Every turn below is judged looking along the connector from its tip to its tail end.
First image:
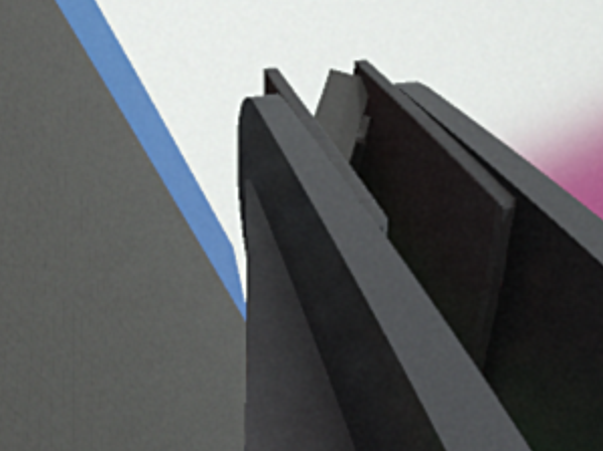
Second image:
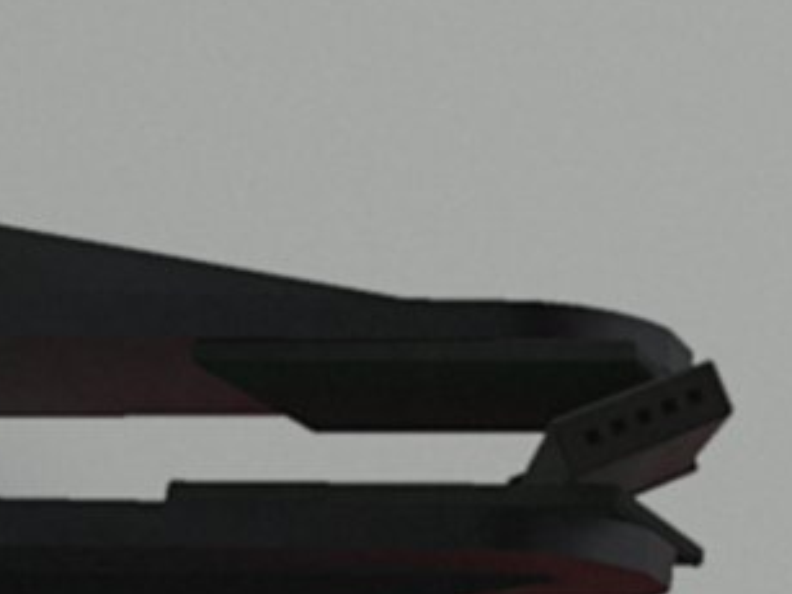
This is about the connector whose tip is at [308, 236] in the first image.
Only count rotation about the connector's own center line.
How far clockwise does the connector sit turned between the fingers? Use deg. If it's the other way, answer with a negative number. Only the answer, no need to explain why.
-28
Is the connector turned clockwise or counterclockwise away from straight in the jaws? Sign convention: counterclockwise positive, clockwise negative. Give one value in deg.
+28
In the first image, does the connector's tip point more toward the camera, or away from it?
away
